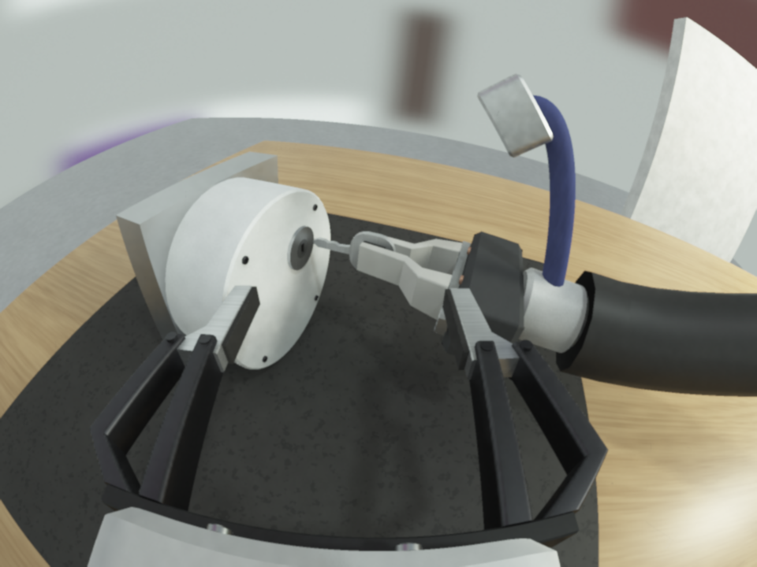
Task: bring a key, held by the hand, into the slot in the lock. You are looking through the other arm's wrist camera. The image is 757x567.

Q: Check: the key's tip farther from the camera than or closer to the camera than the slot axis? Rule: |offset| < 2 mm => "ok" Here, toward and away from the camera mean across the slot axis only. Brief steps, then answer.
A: Leading end at (314, 240), slot at (302, 248)
Gap along the axis ≈ 2.4 mm
Pushed straight in, it lands at (311, 239)
Its miss has a component of 5.7 px farther from the camera
Scale that way ≈ 0.72 px/mm
Offset = 5.7 / 0.72 = 7.9 mm
So: farther
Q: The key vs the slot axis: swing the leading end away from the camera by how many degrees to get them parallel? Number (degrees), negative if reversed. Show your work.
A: If it were straight, the key would be seen about 64° from end-on
It's seen about 70° from end-on
Its rear end leans 70 - 64 = 6° farther from the camera, so its leading end points closer to the camera
So: +6
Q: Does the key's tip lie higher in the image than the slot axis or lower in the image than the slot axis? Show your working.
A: Leading end at (314, 240), slot at (302, 248)
Gap along the axis ≈ 2.4 mm
Pushed straight in, it lands at (311, 239)
Its miss has a component of 10.8 px up in the image
Scale that way ≈ 1.59 px/mm
Offset = 10.8 / 1.59 = 6.8 mm
So: higher
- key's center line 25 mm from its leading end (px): (351, 249)
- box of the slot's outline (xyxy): [301, 242, 304, 254]
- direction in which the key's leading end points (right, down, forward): [-0.96, -0.24, 0.14]
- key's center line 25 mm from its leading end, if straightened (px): (349, 250)
